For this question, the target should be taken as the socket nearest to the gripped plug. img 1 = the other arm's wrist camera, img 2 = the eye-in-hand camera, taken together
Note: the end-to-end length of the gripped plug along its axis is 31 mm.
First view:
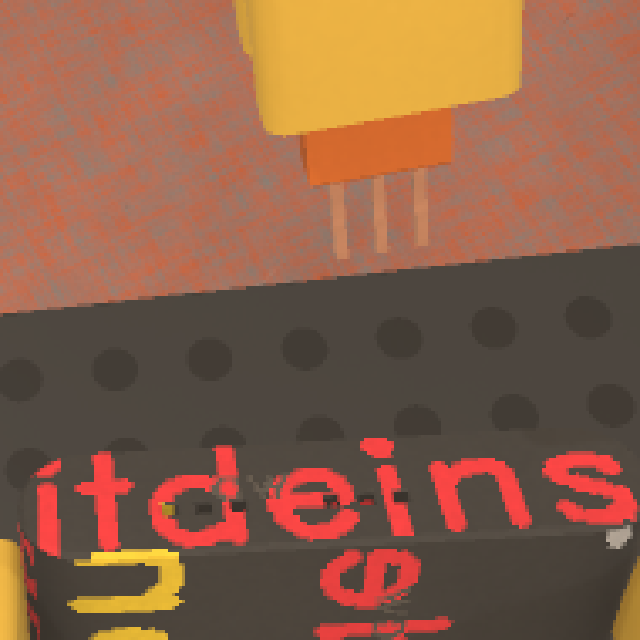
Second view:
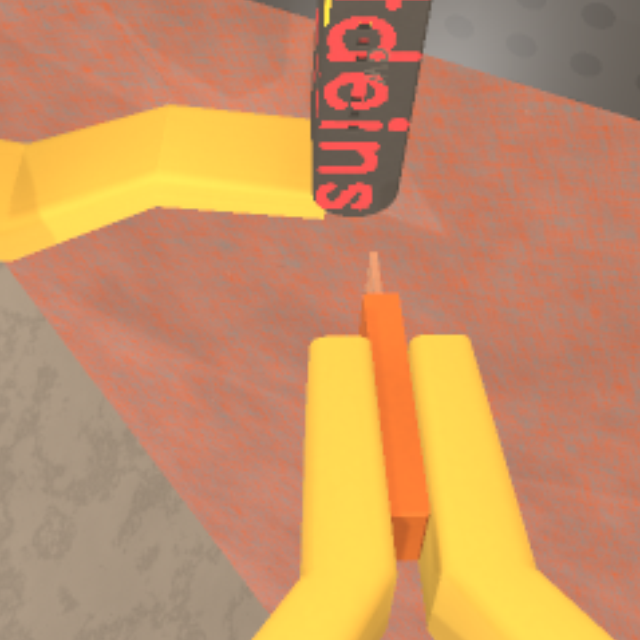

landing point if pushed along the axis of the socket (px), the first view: [352, 489]
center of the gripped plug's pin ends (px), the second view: [371, 270]

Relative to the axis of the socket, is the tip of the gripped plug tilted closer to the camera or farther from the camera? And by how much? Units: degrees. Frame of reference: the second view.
farther, 8 degrees

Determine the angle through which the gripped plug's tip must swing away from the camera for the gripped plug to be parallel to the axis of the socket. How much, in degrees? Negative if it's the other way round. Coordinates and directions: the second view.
-8

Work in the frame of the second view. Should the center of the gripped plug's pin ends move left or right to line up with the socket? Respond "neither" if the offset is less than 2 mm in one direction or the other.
neither

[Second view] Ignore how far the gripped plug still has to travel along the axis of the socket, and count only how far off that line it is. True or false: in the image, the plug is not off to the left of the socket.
True
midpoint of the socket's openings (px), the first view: [366, 498]
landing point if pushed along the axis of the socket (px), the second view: [363, 109]

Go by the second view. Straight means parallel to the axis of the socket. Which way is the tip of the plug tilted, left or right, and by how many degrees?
Left, 3 degrees

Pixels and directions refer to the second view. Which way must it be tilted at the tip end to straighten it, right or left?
right
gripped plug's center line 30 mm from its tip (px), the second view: [403, 527]
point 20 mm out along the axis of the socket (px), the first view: [394, 281]
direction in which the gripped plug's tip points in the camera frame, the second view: [0.00, -0.75, 0.67]
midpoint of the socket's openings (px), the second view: [355, 114]
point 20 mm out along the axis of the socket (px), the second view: [360, 258]
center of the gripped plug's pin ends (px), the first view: [381, 249]
